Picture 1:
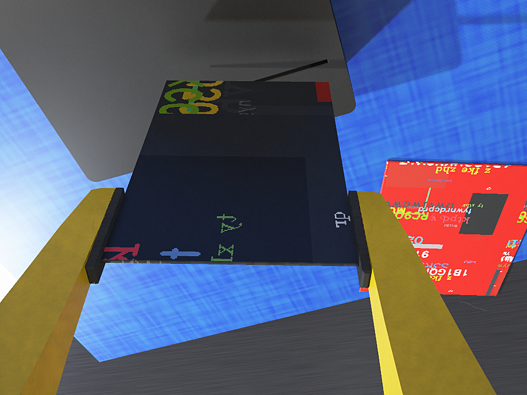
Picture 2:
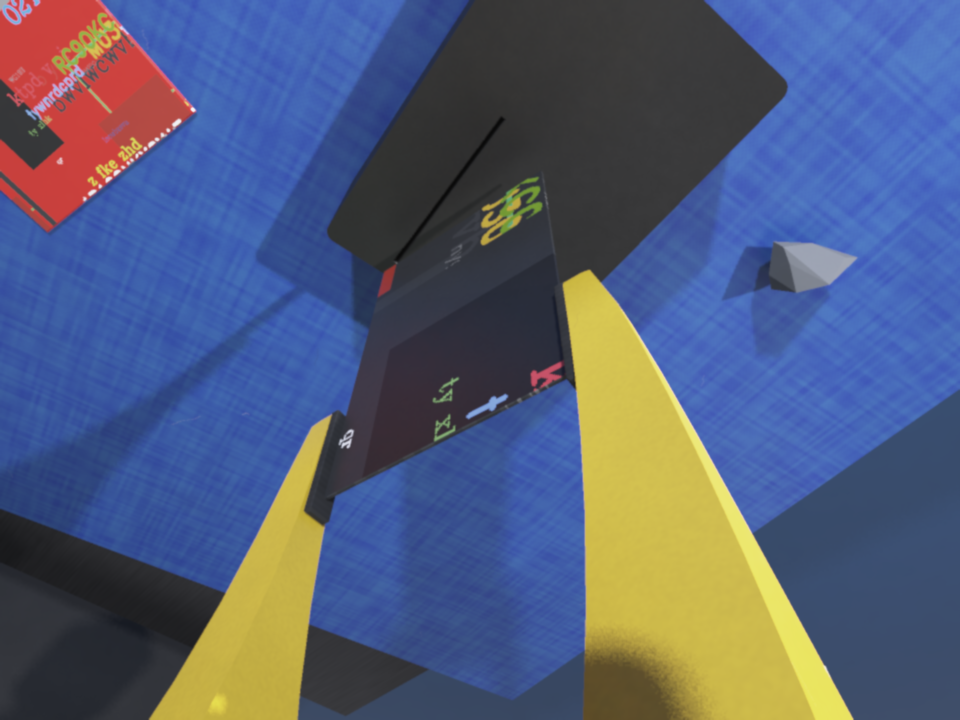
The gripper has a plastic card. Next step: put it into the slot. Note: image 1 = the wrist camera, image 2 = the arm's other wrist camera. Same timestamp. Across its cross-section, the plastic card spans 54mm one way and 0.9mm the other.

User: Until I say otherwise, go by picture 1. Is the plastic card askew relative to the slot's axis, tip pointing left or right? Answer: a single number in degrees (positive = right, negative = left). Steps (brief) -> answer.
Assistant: Tip at x=247, y=82
50 mm back along its center line: x=239, y=166
If it were straight, that would be at x=240, y=171
The difference has a component of 1.5 px left
At about 3.82 px/mm, that's 1.5 / 3.82 = 0.4 mm
Its back end leans asin(0.4 / 50) = 0° that way
So: 0

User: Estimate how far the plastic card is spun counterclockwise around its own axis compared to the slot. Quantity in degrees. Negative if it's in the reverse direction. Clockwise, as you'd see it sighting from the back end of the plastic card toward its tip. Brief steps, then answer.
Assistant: Across its tip, its midline runs from x=170, y=81 to x=324, y=82
Matched to the slot, that would run from x=177, y=103 to x=321, y=59
So it's rolled about 18° clockwise
So: -18

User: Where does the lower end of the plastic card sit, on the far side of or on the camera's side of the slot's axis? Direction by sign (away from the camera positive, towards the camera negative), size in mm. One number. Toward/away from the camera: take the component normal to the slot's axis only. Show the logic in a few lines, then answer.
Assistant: Picture 1: tip at x=247, y=82, slot at x=253, y=83
Picture 2: tip at x=459, y=224, slot at x=445, y=195
Let g be the gap along the axis, d the offset away from picture 1's camera, and s the offset to the right in picture 1
s ≈ -2.1 mm
In picture 1 it looks -0.2 mm out along the axis: 0.46 g + 0.89 d + 0.01 s = -0.2
In picture 2 it looks 6.8 mm out along the axis: 0.39 g - 0.67 d + 0.64 s = 6.8
Solving: g = 10.9 mm, d = -5.8 mm
So: -5.8

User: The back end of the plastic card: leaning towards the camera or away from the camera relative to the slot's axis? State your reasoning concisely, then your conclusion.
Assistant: If it were straight, the plastic card would be seen about 27° from end-on
It's seen about 26° from end-on
Its back end leans 27 - 26 = 1° towards the camera, so its tip points away from the camera
So: Towards
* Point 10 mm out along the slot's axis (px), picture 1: x=252, y=96
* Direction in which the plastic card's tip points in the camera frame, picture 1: [0.02, -0.61, 0.79]
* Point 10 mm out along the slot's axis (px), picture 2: x=442, y=209
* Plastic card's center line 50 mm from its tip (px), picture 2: x=449, y=326
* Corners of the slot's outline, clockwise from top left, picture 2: x=498, y=120, x=502, y=123, x=399, y=260, x=395, y=258
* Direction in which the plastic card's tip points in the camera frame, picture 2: [0.02, -0.61, 0.79]
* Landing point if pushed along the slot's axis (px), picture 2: x=462, y=208
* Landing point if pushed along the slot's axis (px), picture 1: x=248, y=67
